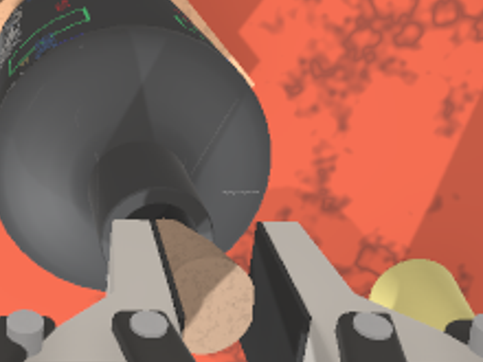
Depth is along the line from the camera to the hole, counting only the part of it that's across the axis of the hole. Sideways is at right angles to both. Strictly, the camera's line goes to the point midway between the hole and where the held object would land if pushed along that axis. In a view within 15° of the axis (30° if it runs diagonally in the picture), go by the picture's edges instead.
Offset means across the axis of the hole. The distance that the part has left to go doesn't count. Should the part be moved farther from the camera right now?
Yes
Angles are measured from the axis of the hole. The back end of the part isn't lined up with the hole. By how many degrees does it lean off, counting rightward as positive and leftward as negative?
+9°
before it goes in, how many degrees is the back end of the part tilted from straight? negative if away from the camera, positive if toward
+4°
